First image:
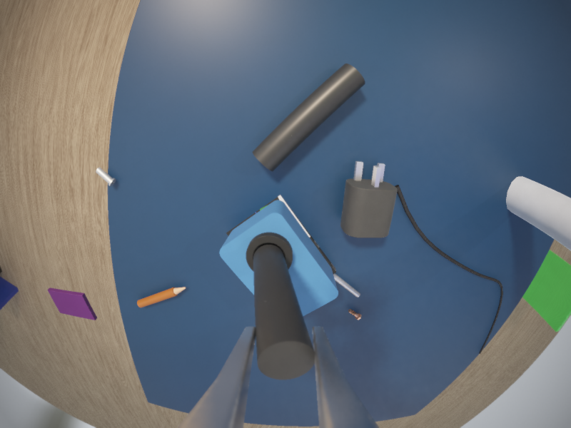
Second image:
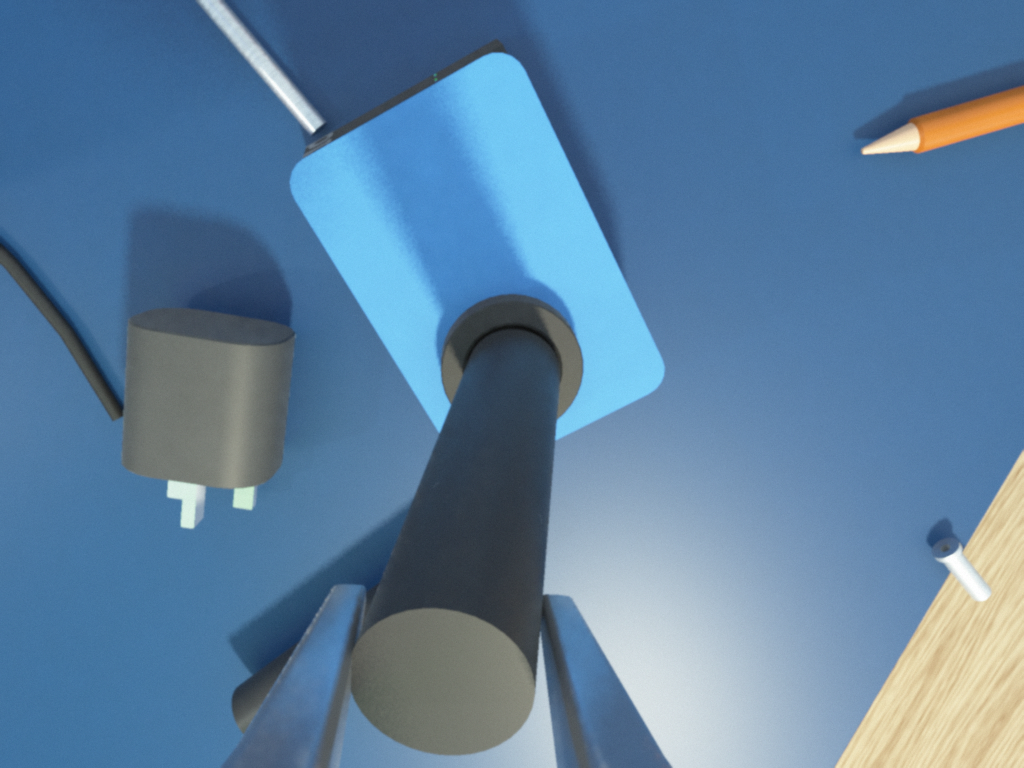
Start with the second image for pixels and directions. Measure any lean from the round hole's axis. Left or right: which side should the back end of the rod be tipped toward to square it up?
Right

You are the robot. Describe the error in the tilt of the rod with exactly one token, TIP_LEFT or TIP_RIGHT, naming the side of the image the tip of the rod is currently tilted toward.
TIP_RIGHT
